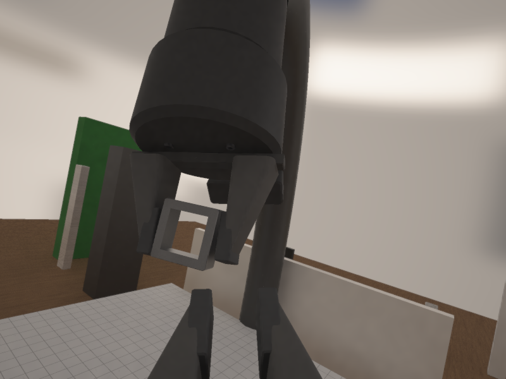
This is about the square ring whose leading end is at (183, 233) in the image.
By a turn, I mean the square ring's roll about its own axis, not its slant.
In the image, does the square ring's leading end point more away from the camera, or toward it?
Toward

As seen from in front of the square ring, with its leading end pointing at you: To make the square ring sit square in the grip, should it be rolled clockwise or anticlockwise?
Anticlockwise

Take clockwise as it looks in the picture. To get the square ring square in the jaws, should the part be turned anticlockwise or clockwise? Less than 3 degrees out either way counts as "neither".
Anticlockwise
